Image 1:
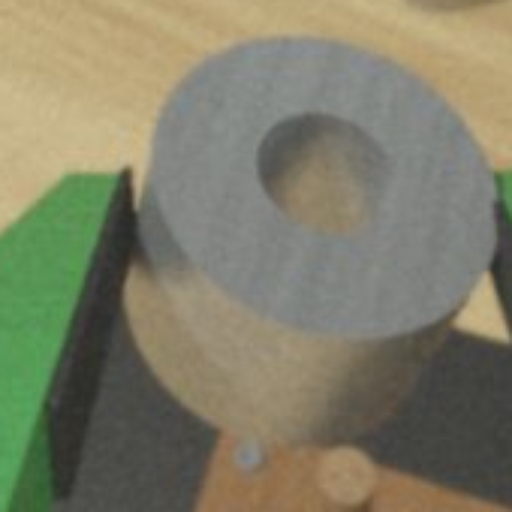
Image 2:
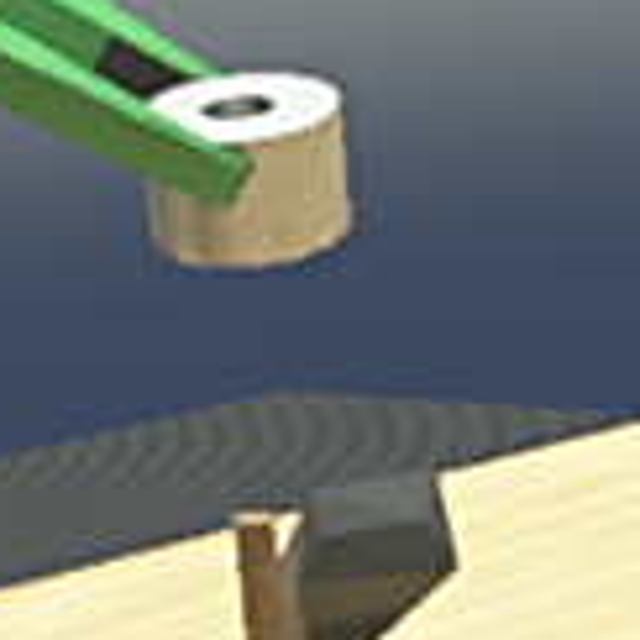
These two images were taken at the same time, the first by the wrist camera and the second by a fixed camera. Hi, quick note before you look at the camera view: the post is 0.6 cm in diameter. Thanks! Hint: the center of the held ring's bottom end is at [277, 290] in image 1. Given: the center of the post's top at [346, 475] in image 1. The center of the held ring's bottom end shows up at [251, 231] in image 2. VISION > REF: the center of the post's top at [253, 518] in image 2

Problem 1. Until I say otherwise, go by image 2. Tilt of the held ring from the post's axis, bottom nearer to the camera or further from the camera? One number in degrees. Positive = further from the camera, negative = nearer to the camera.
+14
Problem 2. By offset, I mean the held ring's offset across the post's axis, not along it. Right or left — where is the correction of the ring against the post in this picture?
Left
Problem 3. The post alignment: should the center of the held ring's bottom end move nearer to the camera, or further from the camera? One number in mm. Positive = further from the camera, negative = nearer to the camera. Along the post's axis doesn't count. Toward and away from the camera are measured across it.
-6
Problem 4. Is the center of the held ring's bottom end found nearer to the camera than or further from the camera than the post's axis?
further
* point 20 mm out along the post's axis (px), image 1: [348, 403]
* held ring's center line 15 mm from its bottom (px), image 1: [315, 195]
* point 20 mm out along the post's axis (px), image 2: [240, 377]
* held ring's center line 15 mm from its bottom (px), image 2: [240, 131]
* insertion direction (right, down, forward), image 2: [0.11, 0.99, 0.08]
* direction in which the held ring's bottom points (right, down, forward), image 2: [0.15, 0.94, 0.31]
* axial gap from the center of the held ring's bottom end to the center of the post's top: 40 mm
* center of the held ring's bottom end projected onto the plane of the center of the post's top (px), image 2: [278, 508]
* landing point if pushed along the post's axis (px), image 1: [289, 455]
